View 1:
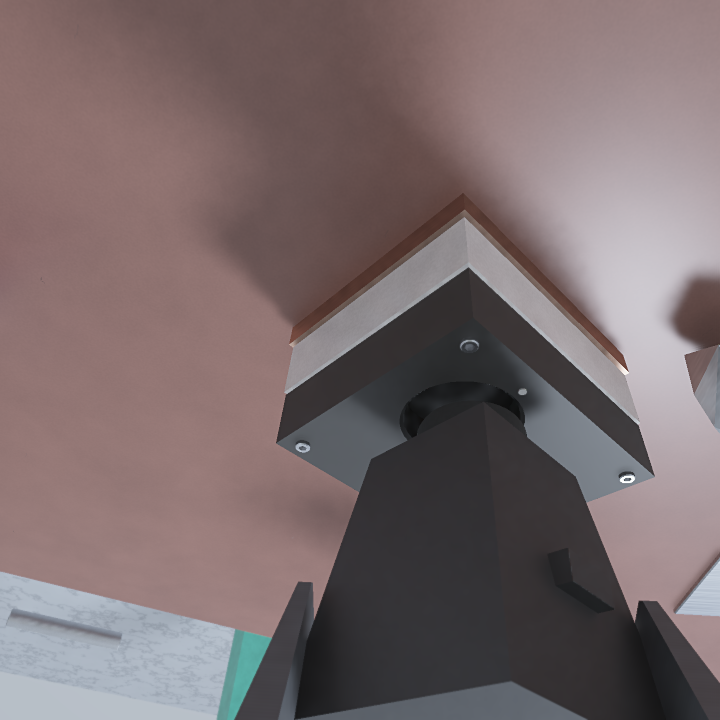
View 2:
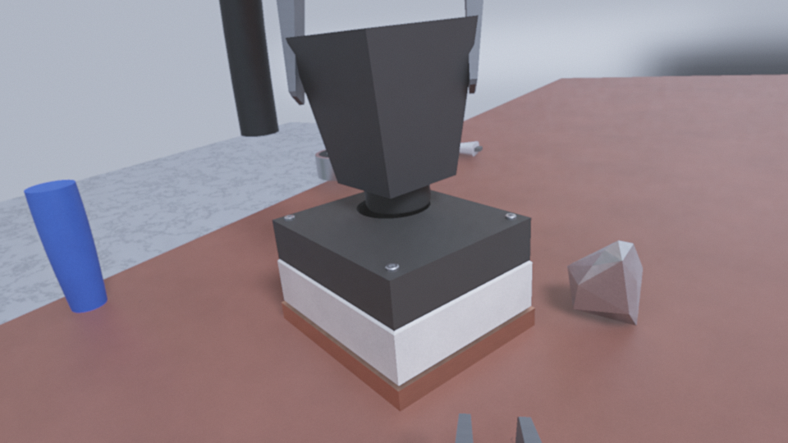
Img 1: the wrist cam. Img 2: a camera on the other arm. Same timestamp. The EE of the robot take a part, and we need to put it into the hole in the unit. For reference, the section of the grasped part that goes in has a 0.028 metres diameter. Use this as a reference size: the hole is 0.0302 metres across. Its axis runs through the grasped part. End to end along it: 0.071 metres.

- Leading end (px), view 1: (470, 433)
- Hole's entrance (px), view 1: (461, 423)
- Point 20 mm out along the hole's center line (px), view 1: (465, 489)
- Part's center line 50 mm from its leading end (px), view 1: (477, 629)
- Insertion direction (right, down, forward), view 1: [0.08, -0.71, 0.70]
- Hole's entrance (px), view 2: (393, 205)
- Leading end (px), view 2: (398, 202)
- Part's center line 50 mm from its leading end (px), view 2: (385, 83)
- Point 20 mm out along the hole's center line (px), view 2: (389, 160)
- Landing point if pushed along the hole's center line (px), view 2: (399, 206)
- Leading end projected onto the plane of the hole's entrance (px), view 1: (470, 428)

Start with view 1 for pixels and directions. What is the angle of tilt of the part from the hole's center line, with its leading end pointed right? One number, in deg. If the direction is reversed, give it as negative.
2

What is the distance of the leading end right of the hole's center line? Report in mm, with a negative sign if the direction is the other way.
2

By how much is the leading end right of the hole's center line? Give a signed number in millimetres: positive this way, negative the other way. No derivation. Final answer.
2

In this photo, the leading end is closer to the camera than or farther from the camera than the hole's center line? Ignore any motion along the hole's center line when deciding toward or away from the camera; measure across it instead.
Farther

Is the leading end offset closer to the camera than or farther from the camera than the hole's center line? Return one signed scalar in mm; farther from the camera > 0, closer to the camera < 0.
3

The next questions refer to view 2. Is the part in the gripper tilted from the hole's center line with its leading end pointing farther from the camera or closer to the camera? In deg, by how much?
0°
